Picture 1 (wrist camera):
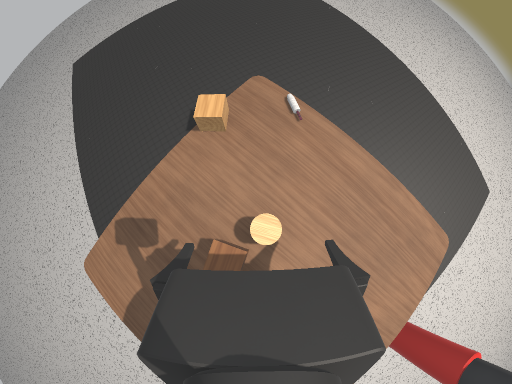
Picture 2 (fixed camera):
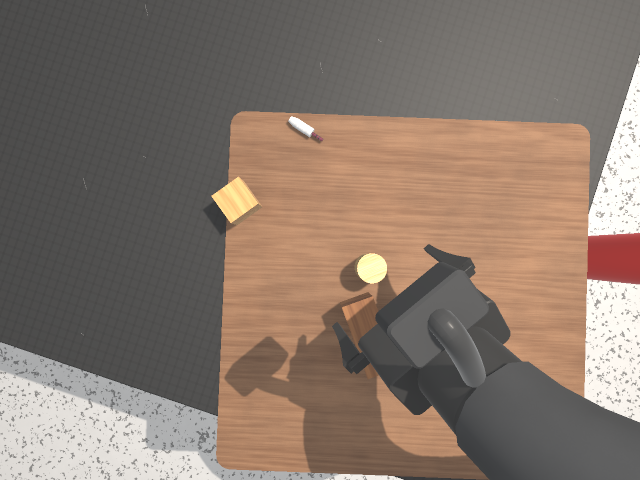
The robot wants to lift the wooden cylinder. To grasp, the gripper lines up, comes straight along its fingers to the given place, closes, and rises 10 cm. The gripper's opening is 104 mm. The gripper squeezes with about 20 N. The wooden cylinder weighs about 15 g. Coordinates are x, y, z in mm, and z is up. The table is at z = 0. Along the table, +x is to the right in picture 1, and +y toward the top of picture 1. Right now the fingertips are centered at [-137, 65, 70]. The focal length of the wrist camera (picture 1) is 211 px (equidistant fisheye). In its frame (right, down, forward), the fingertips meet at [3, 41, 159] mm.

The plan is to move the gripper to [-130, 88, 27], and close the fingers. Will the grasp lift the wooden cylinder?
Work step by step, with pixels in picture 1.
Open fingertips: [213, 220] and [317, 218]
Their height above the table: 27 mm
Way in: clear.
The fingers overlap it by 11 mm from their tips.
Width at the pads: 29 mm
Once gripped, the pads press on it head-on.
Weight: about 15 g
Center of mass: [265, 230]
The pads can hold that.
Answer: Yes
